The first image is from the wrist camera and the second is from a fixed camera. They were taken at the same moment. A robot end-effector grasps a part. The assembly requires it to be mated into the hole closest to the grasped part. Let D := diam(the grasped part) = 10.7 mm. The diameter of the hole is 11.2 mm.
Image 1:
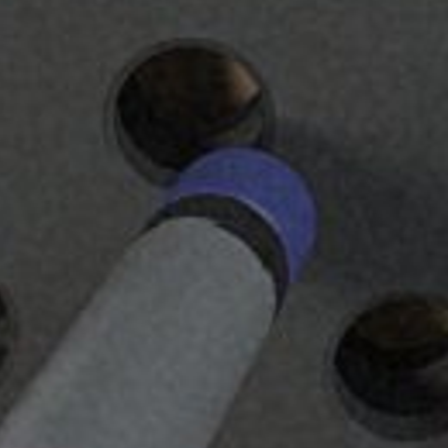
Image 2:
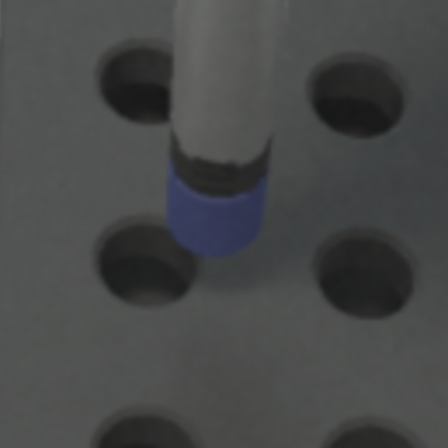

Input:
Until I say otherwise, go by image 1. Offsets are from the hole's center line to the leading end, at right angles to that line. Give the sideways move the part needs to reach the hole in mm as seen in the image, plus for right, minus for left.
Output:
-4 mm
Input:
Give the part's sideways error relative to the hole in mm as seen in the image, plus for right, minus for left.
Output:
+4 mm
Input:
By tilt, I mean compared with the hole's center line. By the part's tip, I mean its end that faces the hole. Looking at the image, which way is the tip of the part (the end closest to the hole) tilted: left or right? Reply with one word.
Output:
right
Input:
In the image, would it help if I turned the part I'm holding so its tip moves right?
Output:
No
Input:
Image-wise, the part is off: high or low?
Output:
Low
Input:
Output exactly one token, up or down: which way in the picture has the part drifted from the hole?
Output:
down
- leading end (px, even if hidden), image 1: [242, 218]
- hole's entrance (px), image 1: [188, 122]
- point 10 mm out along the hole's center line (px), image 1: [183, 154]
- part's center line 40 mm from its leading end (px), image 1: [142, 379]
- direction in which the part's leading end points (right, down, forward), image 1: [0.24, -0.22, 0.95]
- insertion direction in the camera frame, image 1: [0.11, -0.22, 0.97]
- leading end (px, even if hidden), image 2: [214, 217]
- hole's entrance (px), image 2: [148, 261]
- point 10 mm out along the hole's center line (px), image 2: [157, 212]
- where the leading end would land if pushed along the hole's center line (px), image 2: [203, 264]
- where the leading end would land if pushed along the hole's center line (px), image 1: [245, 186]
